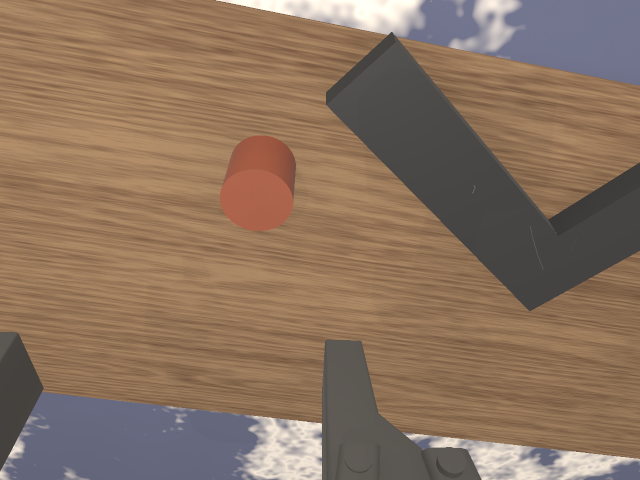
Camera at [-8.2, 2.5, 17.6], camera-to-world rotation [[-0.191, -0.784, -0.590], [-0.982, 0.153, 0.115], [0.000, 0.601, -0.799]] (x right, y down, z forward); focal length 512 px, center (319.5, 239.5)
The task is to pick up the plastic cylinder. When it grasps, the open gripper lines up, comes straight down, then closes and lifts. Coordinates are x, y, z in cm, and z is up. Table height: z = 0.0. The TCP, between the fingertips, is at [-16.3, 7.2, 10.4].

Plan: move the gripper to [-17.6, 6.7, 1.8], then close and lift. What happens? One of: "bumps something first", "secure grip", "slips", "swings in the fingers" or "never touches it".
secure grip

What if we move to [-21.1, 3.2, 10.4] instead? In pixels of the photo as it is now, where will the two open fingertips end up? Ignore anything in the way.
[266, 462] and [503, 467]

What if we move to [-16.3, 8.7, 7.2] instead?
[35, 275] and [269, 281]

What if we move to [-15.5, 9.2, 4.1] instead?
[49, 193] and [253, 199]

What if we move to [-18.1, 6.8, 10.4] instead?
[86, 410] and [352, 415]

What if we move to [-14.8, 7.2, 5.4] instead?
[84, 184] and [312, 191]

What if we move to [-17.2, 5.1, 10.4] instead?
[139, 376] and [422, 382]
